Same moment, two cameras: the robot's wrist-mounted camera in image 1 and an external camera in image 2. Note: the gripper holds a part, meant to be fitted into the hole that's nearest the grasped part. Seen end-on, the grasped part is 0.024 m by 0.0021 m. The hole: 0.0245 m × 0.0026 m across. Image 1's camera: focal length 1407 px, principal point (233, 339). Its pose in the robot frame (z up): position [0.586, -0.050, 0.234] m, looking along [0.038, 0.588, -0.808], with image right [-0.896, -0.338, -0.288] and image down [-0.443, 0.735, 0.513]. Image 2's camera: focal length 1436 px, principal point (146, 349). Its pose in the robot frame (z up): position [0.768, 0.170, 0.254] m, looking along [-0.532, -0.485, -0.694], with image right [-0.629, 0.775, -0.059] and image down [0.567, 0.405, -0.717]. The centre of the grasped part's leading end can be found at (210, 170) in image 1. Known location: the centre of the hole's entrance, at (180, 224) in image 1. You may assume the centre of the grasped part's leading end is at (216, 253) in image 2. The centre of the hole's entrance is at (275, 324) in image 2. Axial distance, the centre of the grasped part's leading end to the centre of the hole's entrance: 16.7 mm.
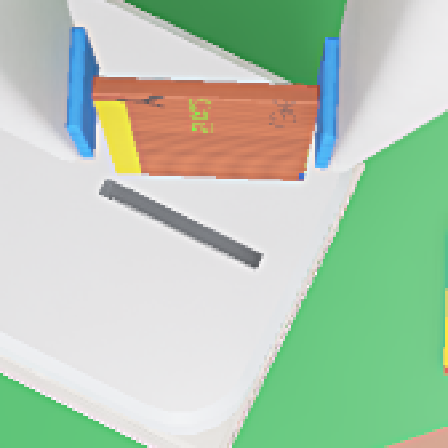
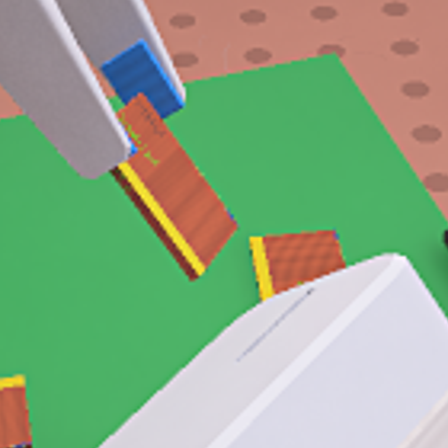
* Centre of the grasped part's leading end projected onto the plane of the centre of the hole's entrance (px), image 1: (209, 199)
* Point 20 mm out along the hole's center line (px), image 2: (214, 237)

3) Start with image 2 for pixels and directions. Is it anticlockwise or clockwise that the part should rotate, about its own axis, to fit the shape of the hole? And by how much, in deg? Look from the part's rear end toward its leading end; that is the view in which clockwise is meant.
Clockwise, 24°
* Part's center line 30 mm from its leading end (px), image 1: (206, 95)
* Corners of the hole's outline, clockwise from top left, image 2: (231, 363), (308, 290), (316, 287), (240, 361)
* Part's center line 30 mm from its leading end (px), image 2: (121, 123)

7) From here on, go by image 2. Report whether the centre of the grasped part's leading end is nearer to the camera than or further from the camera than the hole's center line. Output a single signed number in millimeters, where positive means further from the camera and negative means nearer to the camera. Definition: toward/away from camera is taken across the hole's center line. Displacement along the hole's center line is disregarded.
5.2

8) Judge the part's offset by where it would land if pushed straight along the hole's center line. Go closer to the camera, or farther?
Closer.
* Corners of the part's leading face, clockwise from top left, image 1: (117, 158), (304, 166), (303, 182), (116, 174)
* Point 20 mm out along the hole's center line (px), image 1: (178, 190)
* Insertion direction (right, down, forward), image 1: [-0.02, 0.13, 0.99]
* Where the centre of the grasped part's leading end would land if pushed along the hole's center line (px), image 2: (265, 324)
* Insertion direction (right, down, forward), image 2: [0.57, 0.80, 0.18]
